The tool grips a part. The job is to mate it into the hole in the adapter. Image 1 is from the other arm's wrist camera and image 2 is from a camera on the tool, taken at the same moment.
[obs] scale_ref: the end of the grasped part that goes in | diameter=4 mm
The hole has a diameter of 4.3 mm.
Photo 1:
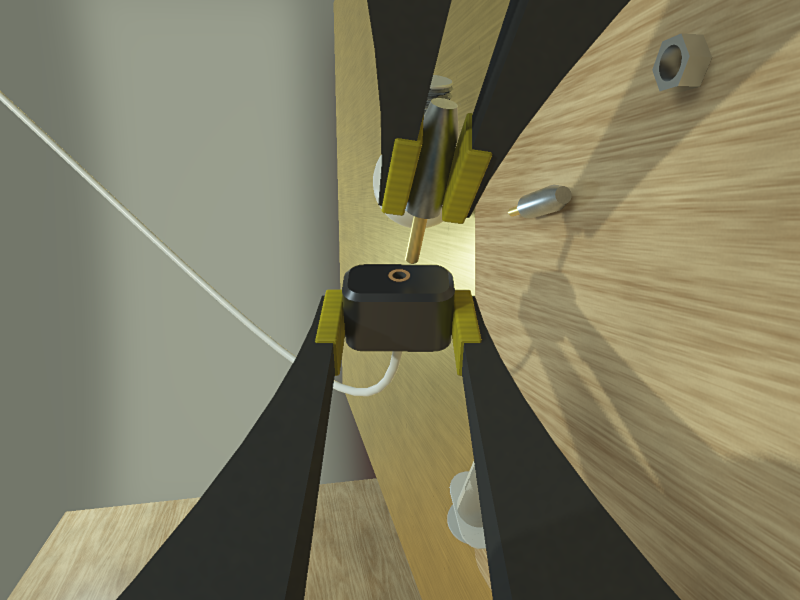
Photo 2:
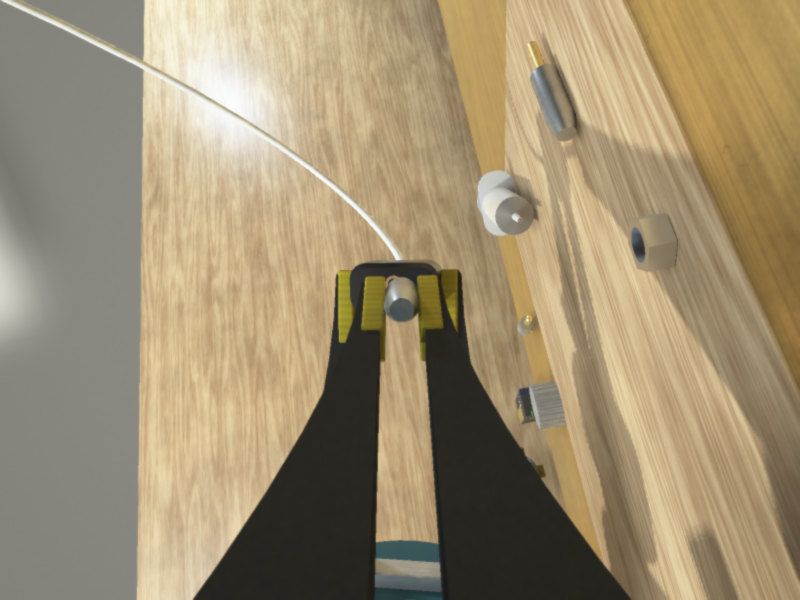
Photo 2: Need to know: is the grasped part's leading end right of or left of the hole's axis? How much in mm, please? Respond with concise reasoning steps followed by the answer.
Tip at (401, 284), hole at (393, 284)
Gap along the axis ≈ 4.9 mm
Pushed straight in, it lands at (403, 283)
Its miss has a component of 9.7 px right
Scale that way ≈ 2.7 px/mm
Offset = 9.7 / 2.7 = 3.6 mm
=> Right, 3.6 mm

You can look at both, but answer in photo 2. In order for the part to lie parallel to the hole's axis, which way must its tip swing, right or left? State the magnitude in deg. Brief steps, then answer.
Tip at (401, 284)
30 mm back along its center line: (401, 298)
If it were straight, that would be at (386, 294)
The difference has a component of 15.1 px right
At about 3.23 px/mm, that's 15.1 / 3.23 = 4.7 mm
Its back end leans asin(4.7 / 30) = 9° that way, so its tip points left
=> Right, 9 degrees

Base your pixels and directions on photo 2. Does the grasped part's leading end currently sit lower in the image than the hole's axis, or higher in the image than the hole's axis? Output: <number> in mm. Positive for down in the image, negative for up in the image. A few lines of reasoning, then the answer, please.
Tip at (401, 284), hole at (393, 284)
Gap along the axis ≈ 4.9 mm
Pushed straight in, it lands at (403, 283)
Its miss has a component of 0.9 px up in the image
Scale that way ≈ 2.72 px/mm
Offset = 0.9 / 2.72 = 0.3 mm
=> -0.3

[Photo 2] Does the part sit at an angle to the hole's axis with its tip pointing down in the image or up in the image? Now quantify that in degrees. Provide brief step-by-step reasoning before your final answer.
Tip at (401, 284)
30 mm back along its center line: (401, 298)
If it were straight, that would be at (386, 294)
The difference has a component of 4.4 px down in the image
At about 3.25 px/mm, that's 4.4 / 3.25 = 1.4 mm
Its back end leans asin(1.4 / 30) = 3° that way, so its tip points up in the image
=> Up, 3 degrees
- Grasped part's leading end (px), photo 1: (411, 261)
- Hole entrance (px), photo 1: (399, 275)
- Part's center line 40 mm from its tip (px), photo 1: (438, 134)
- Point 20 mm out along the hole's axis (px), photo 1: (399, 216)
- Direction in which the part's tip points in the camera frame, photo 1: [-0.15, 0.77, 0.62]
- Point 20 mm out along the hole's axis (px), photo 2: (383, 290)
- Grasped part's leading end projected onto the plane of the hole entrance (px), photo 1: (411, 274)

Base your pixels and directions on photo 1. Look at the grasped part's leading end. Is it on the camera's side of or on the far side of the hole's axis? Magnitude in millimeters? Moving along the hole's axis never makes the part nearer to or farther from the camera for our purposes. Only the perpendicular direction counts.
Far side, 0.3 mm
